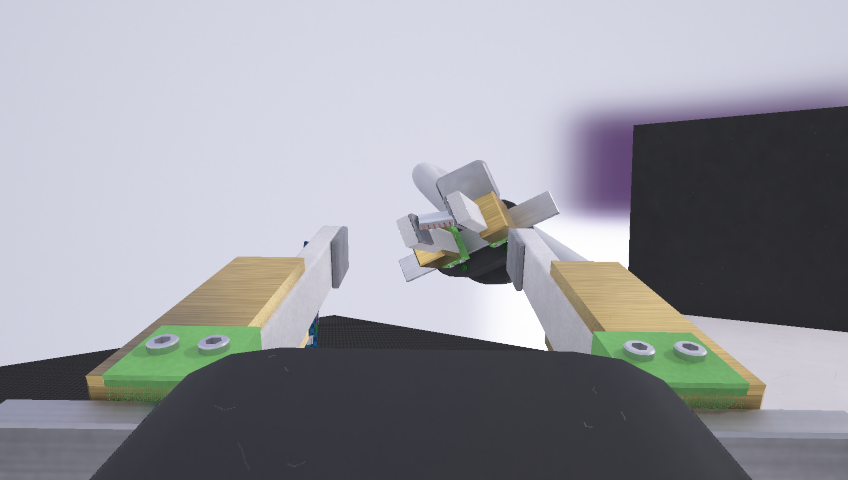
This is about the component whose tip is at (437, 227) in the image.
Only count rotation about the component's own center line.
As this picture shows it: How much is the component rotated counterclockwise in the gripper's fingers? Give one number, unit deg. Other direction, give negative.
-20

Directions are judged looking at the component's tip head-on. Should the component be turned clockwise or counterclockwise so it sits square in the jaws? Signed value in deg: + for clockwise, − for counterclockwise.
-20
